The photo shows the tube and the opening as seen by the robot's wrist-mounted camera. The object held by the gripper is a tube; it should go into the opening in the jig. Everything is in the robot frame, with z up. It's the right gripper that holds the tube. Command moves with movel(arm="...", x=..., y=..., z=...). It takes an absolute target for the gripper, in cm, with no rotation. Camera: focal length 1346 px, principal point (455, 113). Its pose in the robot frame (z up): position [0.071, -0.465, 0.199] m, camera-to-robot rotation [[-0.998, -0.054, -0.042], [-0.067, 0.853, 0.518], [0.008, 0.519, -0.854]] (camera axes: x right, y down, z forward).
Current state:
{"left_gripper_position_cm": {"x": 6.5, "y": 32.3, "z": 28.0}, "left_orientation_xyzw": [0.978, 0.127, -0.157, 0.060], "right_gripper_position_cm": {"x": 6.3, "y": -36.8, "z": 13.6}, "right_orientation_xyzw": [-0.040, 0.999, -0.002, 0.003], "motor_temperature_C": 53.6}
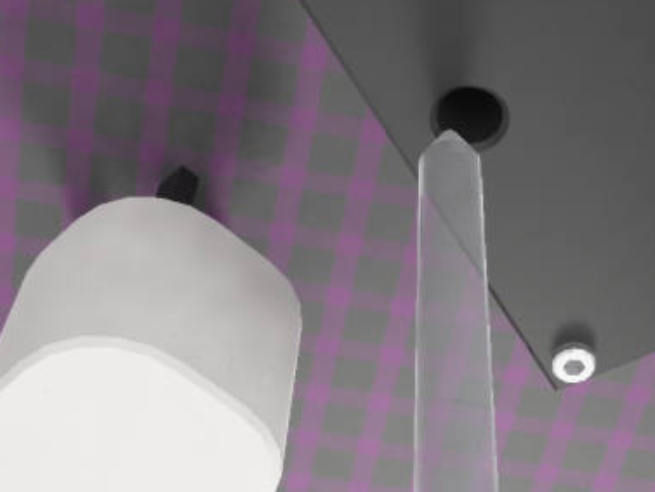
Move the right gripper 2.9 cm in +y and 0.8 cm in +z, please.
movel(arm="right", x=6.3, y=-33.9, z=14.4)
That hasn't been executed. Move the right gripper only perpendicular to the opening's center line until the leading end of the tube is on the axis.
movel(arm="right", x=6.0, y=-37.1, z=13.6)
